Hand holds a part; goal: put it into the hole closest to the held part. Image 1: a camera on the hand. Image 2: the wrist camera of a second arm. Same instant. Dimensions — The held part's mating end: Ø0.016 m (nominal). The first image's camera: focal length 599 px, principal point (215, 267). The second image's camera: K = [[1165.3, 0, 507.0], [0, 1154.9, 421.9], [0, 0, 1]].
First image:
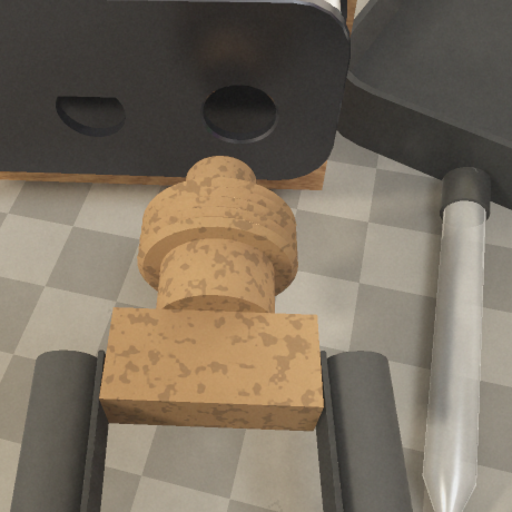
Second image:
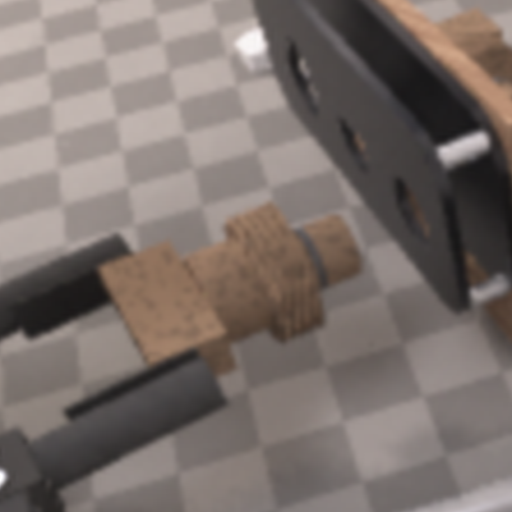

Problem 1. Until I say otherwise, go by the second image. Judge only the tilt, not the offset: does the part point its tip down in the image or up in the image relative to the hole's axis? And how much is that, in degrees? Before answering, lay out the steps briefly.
Tip at (348, 243)
50 mm back along its center line: (154, 322)
If it were straight, that would be at (155, 325)
The difference has a component of 2.9 px up in the image
At about 4.35 px/mm, that's 2.9 / 4.35 = 0.7 mm
Its rear end leans asin(0.7 / 50) = 1° that way, so its tip points down in the image
=> Down, 1°

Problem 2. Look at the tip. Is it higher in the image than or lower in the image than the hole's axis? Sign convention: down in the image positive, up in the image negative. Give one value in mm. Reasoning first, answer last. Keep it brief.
Tip at (348, 243), hole at (411, 212)
Gap along the axis ≈ 16.2 mm
Pushed straight in, it lands at (408, 218)
Its miss has a component of 4.4 px down in the image
Scale that way ≈ 4.13 px/mm
Offset = 4.4 / 4.13 = 1.1 mm
=> 1.1

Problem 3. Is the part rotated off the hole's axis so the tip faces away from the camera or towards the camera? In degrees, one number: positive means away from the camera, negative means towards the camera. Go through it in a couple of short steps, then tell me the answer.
If it were straight, the part would be seen about 79° from end-on
It's seen about 76° from end-on
Its rear end leans 79 - 76 = 3° towards the camera, so its tip points away from the camera
=> 3

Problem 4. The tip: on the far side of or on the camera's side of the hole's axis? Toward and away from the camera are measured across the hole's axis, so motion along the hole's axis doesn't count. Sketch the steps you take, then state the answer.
The second image: tip at (348, 243), hole at (411, 212)
The first image: tip at (221, 179), hole at (239, 115)
Let g be the gap along the axis, d the offset away from the second image's camera, and s the offset downward in the second image
s ≈ 1.1 mm
In the second image it looks 17.0 mm out along the axis: 0.97 g + 0.24 d = 17.0
In the first image it looks -3.1 mm across the axis (right is positive): -0.74 d + 0.67 s = -3.1
Solving: g = 16.2 mm, d = 5.2 mm
=> Far side
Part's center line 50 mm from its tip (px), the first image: (212, 385)
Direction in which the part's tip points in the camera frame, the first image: [0.04, -0.83, 0.56]
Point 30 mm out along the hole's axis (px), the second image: (297, 260)
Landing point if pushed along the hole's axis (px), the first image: (225, 128)
